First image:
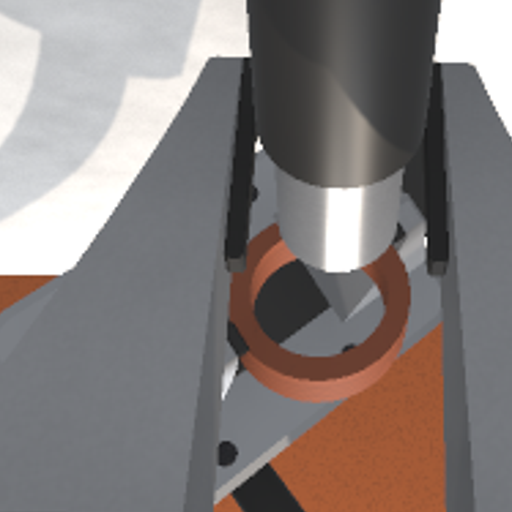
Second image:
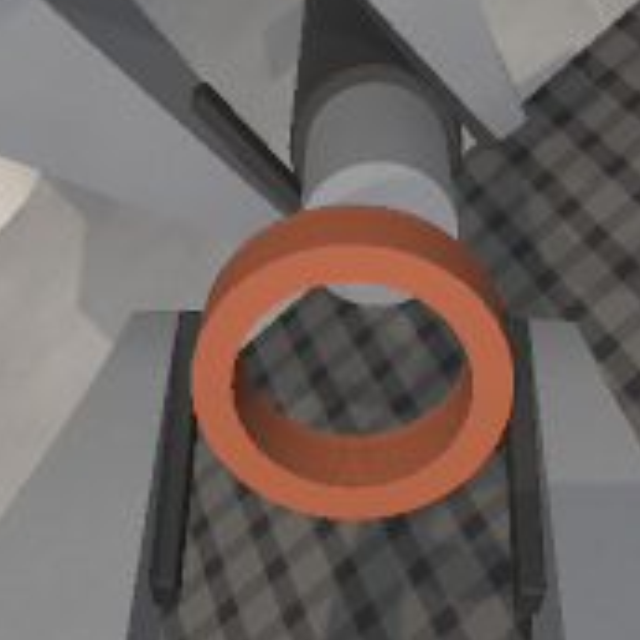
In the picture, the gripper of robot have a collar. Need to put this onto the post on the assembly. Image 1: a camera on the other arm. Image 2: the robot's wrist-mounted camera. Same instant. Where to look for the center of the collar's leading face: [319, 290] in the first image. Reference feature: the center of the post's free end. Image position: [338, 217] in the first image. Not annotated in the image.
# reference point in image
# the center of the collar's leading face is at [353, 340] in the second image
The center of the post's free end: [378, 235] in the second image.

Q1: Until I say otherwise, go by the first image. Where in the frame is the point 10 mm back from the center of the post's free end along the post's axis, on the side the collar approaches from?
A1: [337, 249]

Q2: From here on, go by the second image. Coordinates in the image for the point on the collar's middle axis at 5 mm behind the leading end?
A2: [352, 367]

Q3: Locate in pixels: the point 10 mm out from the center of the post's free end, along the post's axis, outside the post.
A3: [380, 277]

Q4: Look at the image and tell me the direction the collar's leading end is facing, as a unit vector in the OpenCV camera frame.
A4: [0.00, -0.44, 0.90]

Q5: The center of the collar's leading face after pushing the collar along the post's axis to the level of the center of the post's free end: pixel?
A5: [353, 242]

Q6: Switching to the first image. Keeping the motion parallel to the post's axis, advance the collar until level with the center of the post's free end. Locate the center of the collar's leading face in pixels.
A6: [319, 223]

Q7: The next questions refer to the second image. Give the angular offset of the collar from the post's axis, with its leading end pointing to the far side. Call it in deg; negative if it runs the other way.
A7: 0

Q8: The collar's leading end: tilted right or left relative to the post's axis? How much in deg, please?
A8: 1° right
